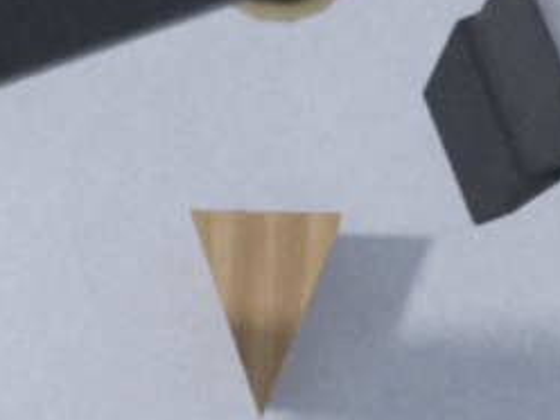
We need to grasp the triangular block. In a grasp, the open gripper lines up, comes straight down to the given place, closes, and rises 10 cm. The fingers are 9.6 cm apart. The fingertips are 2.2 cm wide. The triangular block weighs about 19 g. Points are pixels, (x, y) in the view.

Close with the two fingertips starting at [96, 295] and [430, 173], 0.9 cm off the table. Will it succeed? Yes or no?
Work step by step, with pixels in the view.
Way in: clear.
The fingers overlap it by 2.6 cm from their tips.
Width at the pads: 3.4 cm
Once gripped, the pads press on it head-on.
Weight: about 19 g
Center of mass: [267, 286], 1.3 cm horizontally from the middle of where it's gripped
The pads can hold that.
Answer: Yes
